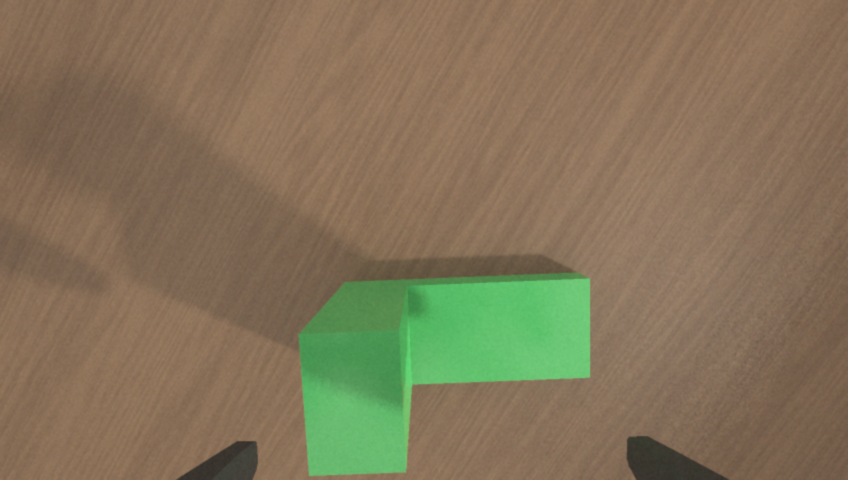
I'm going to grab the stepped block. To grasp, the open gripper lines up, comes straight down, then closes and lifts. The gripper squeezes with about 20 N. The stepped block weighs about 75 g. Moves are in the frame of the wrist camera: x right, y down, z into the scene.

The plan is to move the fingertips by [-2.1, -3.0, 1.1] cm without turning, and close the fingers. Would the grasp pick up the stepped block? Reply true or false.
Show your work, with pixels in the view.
Open fingertips: [199, 331] and [535, 327]
Their height above the table: 4.1 cm
Way in: clear.
The fingers overlap it by 2.1 cm from their tips.
Width at the pads: 2.4 cm
Once gripped, the pads press on it head-on.
Weight: about 75 g
Center of mass: [417, 345], 1.9 cm horizontally from the middle of where it's gripped
The pads can hold that.
Answer: true

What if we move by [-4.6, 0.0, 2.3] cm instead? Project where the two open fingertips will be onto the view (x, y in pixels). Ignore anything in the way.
[141, 417] and [450, 413]

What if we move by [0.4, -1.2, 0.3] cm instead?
[278, 401] and [638, 397]

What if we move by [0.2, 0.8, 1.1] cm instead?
[279, 462] and [616, 458]
